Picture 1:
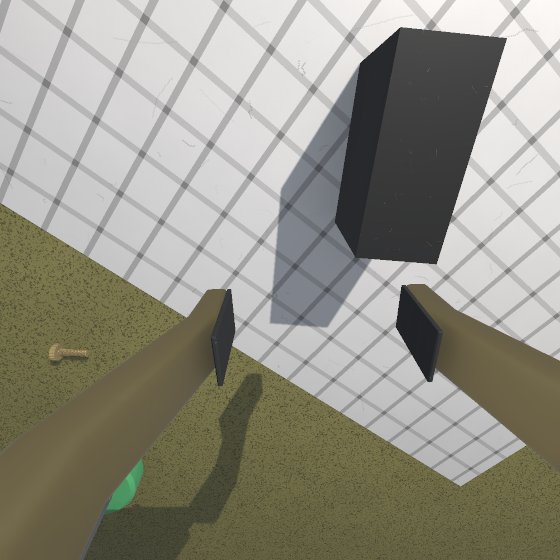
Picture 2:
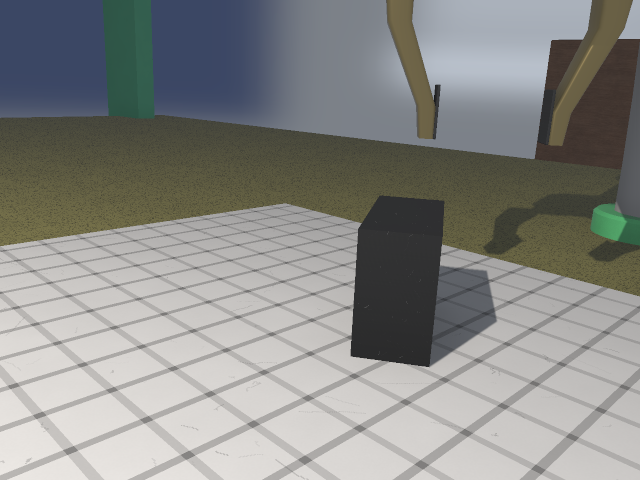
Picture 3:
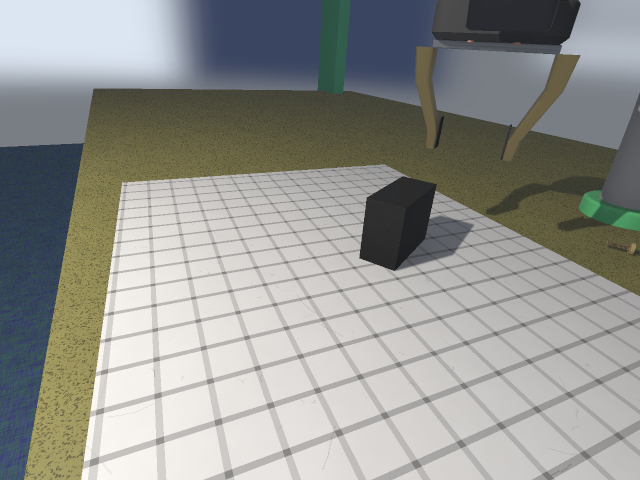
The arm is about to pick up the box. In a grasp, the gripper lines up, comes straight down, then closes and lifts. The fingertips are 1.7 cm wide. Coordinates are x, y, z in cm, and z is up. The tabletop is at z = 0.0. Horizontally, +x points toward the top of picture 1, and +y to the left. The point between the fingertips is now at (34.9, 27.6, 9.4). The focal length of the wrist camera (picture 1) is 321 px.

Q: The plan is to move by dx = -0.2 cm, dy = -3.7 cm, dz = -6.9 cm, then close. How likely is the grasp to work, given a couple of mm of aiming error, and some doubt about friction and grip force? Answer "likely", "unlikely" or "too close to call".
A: unlikely

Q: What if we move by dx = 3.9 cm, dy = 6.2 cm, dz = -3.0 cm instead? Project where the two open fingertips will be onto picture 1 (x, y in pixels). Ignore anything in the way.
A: (76, 182) and (224, 178)

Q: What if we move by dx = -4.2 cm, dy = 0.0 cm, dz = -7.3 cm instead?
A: (254, 309) and (348, 307)

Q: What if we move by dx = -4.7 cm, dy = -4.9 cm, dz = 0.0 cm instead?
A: (360, 409) and (501, 407)

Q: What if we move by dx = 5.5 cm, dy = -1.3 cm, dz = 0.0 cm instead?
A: (268, 138) and (476, 131)
